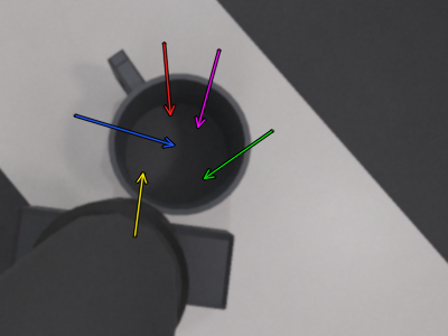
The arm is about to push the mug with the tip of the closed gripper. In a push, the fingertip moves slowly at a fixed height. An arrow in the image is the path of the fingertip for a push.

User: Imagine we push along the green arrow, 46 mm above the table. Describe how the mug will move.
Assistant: It slides, and turns clockwise by about 40° (seen from above).
